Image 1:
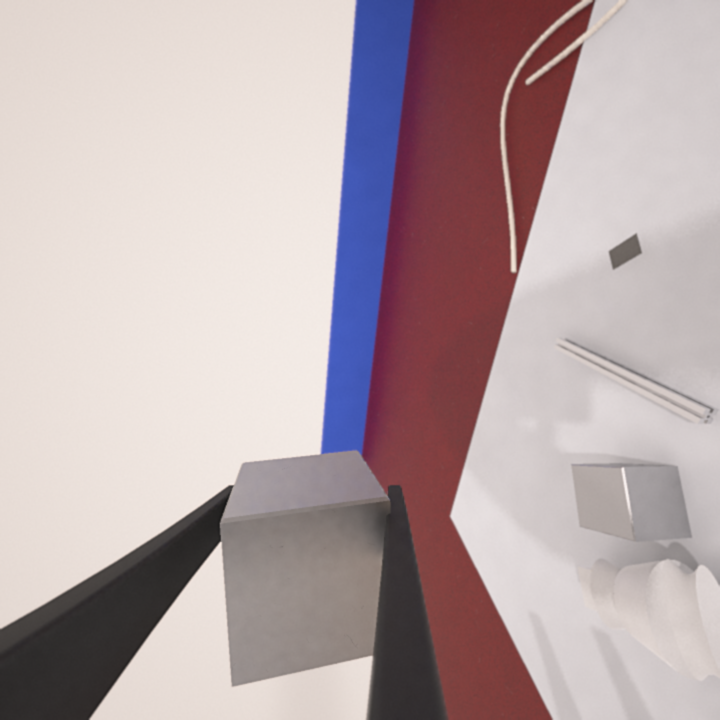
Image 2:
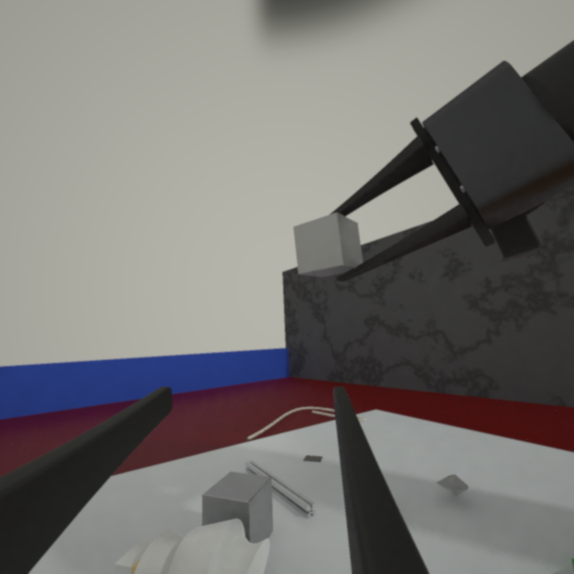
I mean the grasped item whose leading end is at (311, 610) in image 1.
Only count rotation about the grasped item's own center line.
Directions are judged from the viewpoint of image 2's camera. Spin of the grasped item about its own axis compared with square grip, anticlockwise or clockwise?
clockwise
